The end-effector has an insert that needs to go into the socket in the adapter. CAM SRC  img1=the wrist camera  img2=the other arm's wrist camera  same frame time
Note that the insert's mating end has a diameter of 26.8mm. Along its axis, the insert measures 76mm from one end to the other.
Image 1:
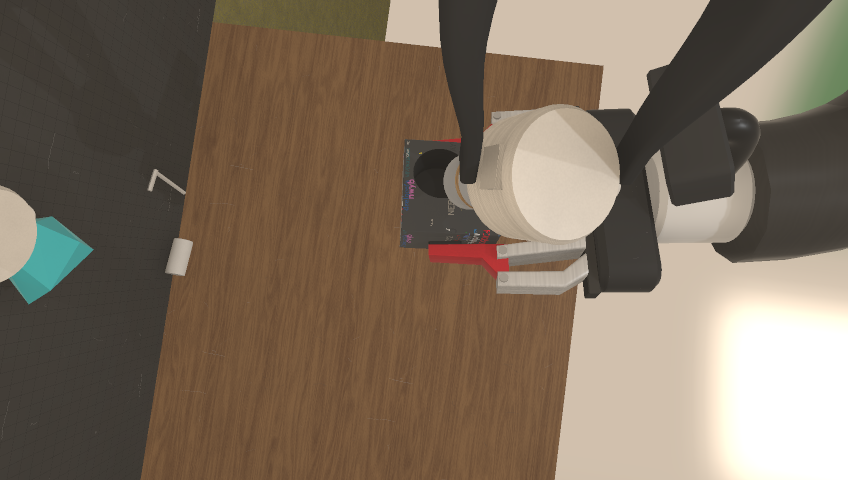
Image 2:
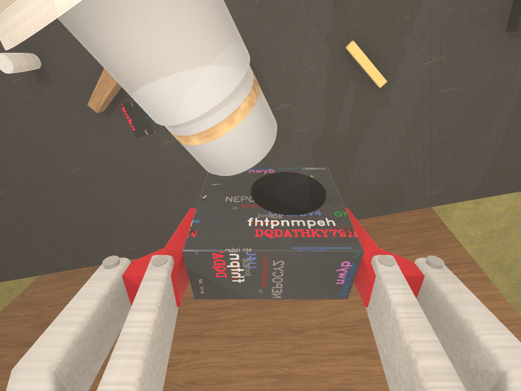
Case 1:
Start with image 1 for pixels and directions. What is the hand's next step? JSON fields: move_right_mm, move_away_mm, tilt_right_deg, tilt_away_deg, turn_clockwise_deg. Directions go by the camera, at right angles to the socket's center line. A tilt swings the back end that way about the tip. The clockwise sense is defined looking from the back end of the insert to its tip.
{"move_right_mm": -14.4, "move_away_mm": 15.0, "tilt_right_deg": -23, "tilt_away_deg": 20, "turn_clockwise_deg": 0}
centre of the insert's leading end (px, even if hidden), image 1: (467, 181)
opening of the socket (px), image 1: (441, 173)
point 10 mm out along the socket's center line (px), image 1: (443, 163)
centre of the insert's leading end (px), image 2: (238, 143)
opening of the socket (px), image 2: (288, 191)
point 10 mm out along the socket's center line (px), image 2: (289, 169)
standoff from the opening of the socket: 25.4 mm
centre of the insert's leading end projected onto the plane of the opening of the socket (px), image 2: (242, 206)
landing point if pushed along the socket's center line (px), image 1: (459, 203)
